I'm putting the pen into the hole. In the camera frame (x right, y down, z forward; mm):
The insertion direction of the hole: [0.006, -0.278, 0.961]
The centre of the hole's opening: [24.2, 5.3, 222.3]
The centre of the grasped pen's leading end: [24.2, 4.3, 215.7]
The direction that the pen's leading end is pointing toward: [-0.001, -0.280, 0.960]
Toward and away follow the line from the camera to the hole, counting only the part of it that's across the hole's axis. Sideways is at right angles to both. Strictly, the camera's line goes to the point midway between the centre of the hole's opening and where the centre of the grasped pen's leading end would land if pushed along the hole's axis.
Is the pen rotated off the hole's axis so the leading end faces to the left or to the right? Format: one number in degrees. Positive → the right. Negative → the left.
-0.3
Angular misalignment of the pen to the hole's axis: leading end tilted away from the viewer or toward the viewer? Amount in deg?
Toward, 0.2 deg
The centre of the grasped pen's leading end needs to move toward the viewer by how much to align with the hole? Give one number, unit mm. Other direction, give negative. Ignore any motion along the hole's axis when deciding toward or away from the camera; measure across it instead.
-2.6
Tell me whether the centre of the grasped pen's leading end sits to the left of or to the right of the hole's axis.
Right
